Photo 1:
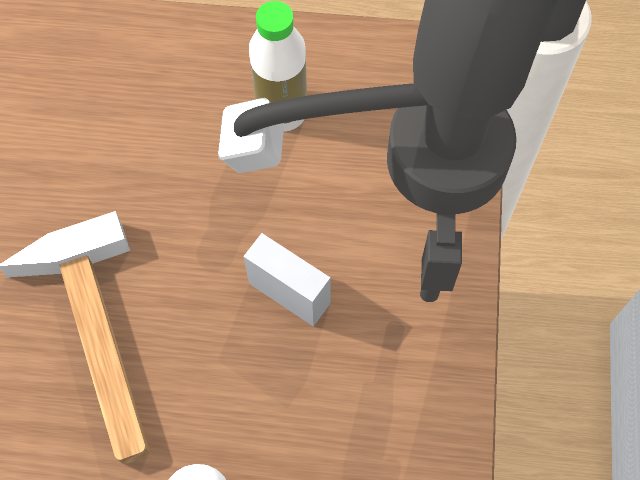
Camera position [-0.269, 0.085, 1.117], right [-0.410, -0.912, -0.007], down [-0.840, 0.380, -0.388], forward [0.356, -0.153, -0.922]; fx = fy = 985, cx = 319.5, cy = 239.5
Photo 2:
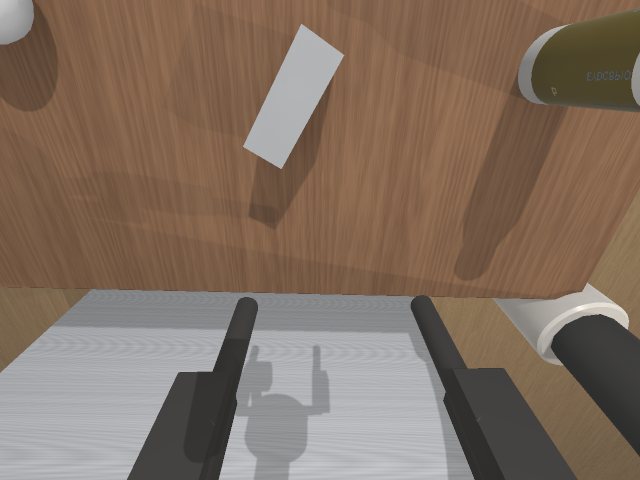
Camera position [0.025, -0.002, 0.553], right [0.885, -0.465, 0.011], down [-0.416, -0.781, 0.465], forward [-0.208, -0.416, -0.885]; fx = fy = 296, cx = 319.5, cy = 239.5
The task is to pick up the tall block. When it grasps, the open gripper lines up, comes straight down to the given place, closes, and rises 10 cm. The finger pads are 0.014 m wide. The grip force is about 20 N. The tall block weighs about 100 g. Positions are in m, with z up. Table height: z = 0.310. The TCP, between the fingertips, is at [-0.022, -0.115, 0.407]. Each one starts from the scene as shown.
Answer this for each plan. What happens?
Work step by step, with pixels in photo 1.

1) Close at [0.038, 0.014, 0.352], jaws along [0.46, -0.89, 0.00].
Open fingertips: [217, 295] and [289, 213]
Their height above the table: 0.042 m
Way in: clear.
The fingers overlap it by 0.022 m from their tips.
Width at the pads: 0.024 m
Once gripped, the pads press on it about 5° from head-on.
Weight: about 100 g
Center of mass: [288, 280], 0.033 m horizontally from the middle of where it's gripped
The pads can hold that.
Answer: It's held firmly, and lifts cleanly.

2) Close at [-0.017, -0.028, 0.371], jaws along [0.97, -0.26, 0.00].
Open fingertips: [316, 230] and [336, 339]
Their height above the table: 0.061 m
Way in: clear.
The fingers overlap it by 0.004 m from their tips.
They meet a corner or a slope.
That's too steep for friction to hold.
Answer: It slips out as the fingers close.

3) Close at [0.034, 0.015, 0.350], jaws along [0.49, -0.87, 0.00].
Open fingertips: [219, 302] and [289, 217]
Their height above the table: 0.040 m
Way in: clear.
The fingers overlap it by 0.025 m from their tips.
Width at the pads: 0.024 m
Once gripped, the pads press on it head-on.
Weight: about 100 g
Center of mass: [288, 280], 0.032 m horizontally from the middle of where it's gripped
The pads can hold that.
Answer: It's held firmly, and lifts cleanly.

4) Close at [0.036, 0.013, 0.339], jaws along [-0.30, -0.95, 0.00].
Open fingertips: [200, 267] and [312, 255]
Their height above the table: 0.029 m
Way in: clear.
The fingers overlap it by 0.036 m from their tips.
They meet a corner or a slope.
That's too steep for friction to hold.
Answer: It slips out as the fingers close.

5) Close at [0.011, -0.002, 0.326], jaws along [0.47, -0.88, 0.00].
Open fingertips: [249, 326] and [319, 244]
Their height above the table: 0.016 m
Way in: clear.
The fingers overlap it by 0.048 m from their tips.
Width at the pads: 0.025 m
Once gripped, the pads press on it head-on.
Weight: about 100 g
Center of mass: [288, 280], 0.004 m horizontally from the middle of where it's gripped
The pads can hold that.
Answer: It's held firmly, and lifts cleanly.
